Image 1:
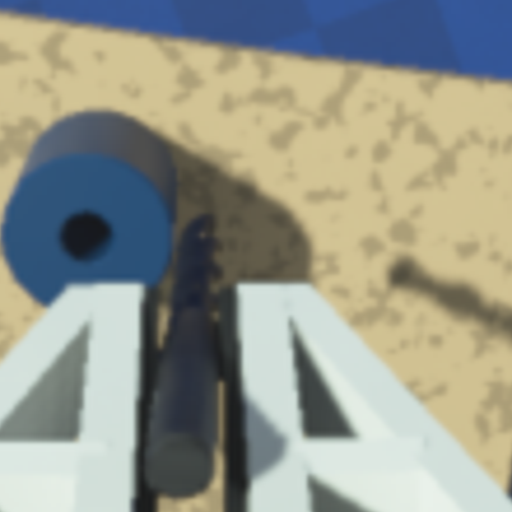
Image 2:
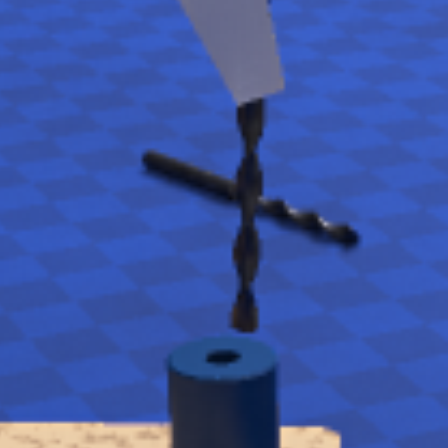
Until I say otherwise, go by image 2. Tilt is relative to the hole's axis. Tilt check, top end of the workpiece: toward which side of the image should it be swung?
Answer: Left
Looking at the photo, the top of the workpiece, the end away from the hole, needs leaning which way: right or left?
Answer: left
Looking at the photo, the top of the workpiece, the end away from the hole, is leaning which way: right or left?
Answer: right
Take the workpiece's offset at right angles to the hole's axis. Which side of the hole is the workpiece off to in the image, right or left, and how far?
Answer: Right, 3.2 mm
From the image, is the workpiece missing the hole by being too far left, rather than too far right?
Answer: No
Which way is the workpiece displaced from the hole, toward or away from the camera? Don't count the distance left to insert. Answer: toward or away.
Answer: toward
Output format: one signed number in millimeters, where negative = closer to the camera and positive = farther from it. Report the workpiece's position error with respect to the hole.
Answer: -10.3
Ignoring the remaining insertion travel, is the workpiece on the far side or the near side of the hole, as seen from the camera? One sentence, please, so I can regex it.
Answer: It is on the near side.
